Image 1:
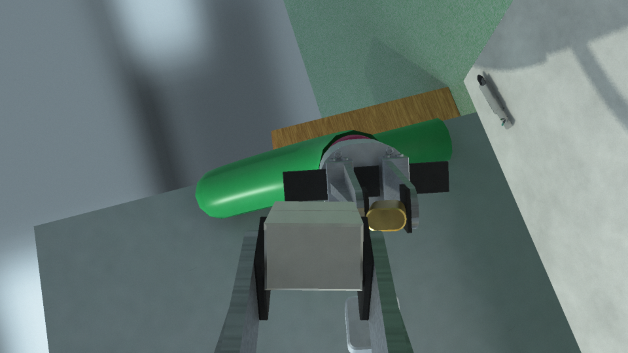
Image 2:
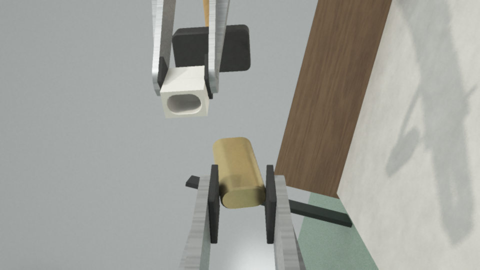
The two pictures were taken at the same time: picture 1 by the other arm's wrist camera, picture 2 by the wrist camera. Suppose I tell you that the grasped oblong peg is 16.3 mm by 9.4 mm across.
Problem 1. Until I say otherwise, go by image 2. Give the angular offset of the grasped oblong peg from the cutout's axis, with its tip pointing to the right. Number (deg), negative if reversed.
-8

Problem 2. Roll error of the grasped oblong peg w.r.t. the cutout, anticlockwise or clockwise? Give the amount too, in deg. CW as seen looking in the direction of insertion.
4 degrees clockwise

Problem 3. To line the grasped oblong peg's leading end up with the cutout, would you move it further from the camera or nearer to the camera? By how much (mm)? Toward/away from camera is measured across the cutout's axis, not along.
14.4 mm further

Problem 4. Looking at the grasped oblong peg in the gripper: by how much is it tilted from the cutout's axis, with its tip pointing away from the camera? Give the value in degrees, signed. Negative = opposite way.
6
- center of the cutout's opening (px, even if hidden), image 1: (314, 228)
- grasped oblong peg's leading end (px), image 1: (385, 219)
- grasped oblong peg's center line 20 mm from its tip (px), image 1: (386, 213)
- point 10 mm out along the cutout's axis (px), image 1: (314, 221)
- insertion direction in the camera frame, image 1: [-0.01, 0.12, -0.99]
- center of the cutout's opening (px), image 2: (183, 104)
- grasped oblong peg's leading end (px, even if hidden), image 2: (231, 146)
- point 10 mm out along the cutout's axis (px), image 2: (181, 114)
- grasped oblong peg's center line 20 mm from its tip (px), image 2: (238, 174)
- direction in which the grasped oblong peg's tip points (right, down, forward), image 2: [-0.14, -0.50, 0.85]
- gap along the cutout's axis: 51.6 mm
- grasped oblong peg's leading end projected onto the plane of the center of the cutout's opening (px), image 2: (234, 88)
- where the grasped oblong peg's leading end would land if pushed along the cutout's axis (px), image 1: (408, 255)
